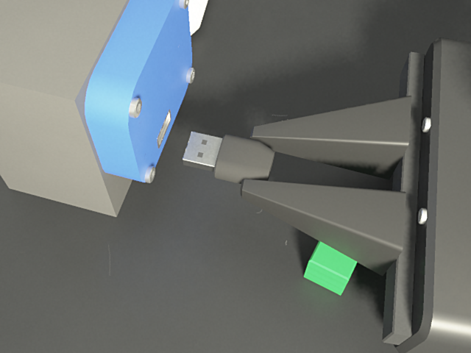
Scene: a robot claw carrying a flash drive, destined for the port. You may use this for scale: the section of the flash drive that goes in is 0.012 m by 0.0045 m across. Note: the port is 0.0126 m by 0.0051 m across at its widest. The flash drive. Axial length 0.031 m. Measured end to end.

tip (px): (187, 148)
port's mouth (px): (164, 128)
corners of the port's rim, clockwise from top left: (169, 111), (170, 119), (159, 146), (157, 138)
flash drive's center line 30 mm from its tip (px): (268, 166)
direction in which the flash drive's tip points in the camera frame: [-0.97, -0.22, 0.10]
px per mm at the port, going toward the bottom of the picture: 2.7
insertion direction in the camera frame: [-0.96, -0.24, 0.12]
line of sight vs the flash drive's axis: 79°

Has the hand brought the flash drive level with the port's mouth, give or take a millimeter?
no
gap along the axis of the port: 11.1 mm
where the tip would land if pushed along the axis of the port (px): (158, 140)

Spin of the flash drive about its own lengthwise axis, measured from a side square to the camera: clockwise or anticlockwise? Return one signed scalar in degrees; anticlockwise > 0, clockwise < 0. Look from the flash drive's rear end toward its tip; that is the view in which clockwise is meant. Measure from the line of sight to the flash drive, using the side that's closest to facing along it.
-27

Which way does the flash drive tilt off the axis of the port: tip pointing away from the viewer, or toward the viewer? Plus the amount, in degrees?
toward, 1°

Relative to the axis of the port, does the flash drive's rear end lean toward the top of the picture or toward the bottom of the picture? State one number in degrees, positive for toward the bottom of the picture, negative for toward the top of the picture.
-1

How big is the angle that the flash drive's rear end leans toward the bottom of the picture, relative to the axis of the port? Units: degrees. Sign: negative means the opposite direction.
-1

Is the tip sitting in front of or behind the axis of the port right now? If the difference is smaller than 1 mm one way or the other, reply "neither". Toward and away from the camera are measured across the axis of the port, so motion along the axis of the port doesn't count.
in front

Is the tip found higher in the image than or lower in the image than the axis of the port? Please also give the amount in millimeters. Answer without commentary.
lower, 4.8 mm

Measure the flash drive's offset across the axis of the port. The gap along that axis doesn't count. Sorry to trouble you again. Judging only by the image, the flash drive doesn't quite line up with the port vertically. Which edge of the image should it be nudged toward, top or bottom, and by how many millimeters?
Top, 4.8 mm
